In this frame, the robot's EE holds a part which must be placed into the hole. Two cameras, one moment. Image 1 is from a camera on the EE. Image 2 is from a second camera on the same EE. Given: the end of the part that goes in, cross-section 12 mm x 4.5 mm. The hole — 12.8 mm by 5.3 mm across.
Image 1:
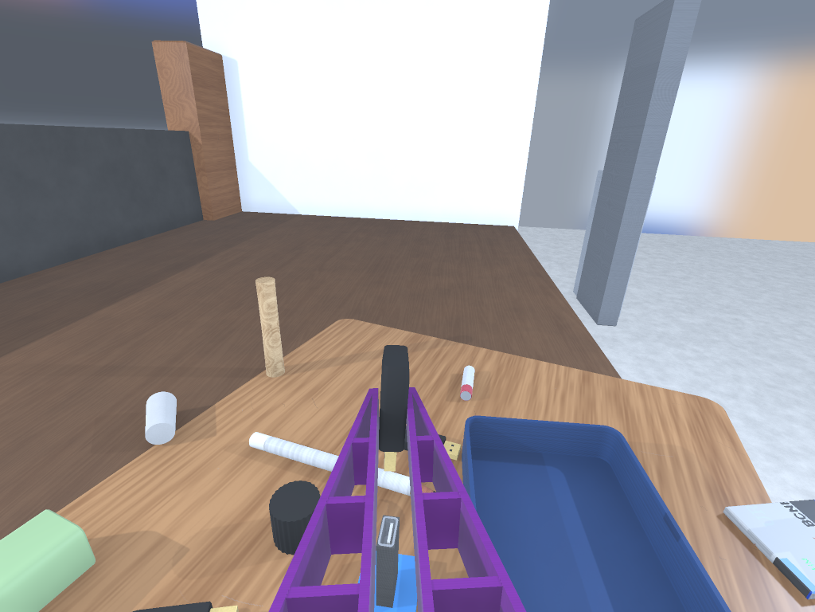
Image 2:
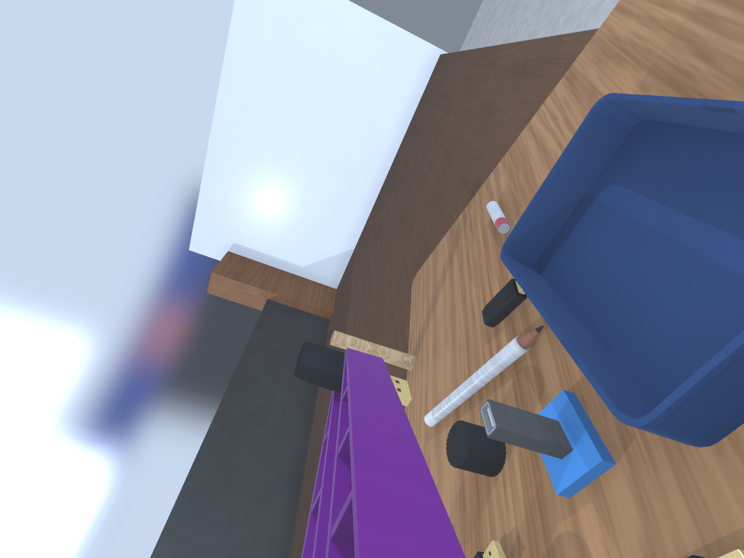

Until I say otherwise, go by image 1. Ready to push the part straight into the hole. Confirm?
No. Roll the part 10° clockwise, as seen from its rear end. Then guide it straight in.
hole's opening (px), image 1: [388, 531]
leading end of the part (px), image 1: [389, 460]
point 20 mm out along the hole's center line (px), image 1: [388, 498]
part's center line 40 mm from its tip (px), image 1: [394, 378]
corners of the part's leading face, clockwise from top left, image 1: [384, 449], [394, 449], [395, 471], [384, 471]
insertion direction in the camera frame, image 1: [-0.03, 0.92, 0.39]
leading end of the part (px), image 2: [407, 393]
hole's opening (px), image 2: [487, 417]
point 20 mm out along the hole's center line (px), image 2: [449, 406]
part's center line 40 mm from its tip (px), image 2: [321, 365]
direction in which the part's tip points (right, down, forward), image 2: [0.91, 0.36, 0.23]
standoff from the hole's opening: 41.1 mm
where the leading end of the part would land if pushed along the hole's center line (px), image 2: [487, 417]
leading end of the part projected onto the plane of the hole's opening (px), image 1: [388, 530]

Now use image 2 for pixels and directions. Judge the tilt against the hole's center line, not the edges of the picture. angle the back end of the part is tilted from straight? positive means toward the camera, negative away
+2°
